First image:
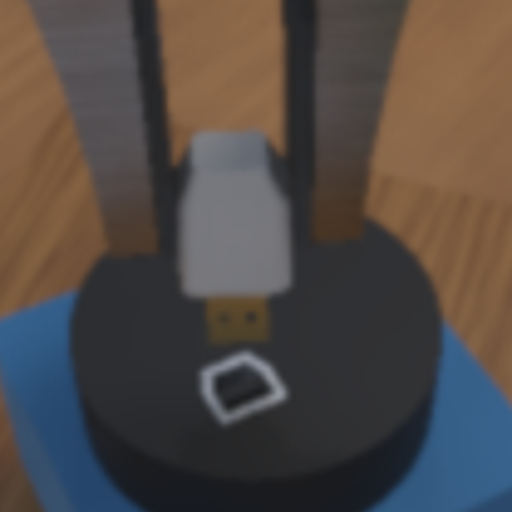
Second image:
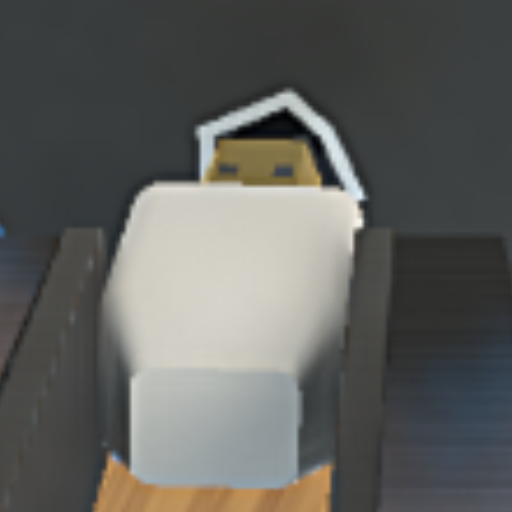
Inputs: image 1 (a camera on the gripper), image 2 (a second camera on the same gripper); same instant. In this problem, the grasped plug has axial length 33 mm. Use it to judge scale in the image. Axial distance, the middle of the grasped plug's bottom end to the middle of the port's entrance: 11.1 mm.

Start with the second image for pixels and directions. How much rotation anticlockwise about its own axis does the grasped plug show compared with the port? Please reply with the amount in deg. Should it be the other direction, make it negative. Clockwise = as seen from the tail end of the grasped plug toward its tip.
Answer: -25
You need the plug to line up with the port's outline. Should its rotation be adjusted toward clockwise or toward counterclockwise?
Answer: It should be adjusted toward counterclockwise.
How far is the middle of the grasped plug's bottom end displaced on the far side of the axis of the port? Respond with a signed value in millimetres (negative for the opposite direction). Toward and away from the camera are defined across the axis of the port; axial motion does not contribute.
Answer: -2.8
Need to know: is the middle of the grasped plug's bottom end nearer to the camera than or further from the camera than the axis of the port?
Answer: nearer
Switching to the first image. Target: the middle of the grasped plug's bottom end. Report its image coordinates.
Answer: (237, 323)
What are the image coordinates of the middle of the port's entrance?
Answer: (239, 385)
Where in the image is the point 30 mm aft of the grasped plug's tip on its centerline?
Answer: (230, 170)
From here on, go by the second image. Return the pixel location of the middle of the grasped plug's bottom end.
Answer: (262, 189)
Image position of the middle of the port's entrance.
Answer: (272, 166)
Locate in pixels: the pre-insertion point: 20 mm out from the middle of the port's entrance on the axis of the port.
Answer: (249, 283)
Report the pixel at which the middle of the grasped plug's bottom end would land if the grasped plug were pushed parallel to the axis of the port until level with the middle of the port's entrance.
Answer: (274, 130)
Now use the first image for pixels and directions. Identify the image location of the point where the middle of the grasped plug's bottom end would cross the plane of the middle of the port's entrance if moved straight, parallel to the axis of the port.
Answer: (240, 370)
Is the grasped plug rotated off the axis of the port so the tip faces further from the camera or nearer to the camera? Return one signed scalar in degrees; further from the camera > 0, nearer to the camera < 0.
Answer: 0
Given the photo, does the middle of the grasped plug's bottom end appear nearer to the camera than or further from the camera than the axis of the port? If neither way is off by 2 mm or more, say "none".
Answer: further
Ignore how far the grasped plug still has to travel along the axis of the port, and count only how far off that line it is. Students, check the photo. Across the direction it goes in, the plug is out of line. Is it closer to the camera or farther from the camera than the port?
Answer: Farther
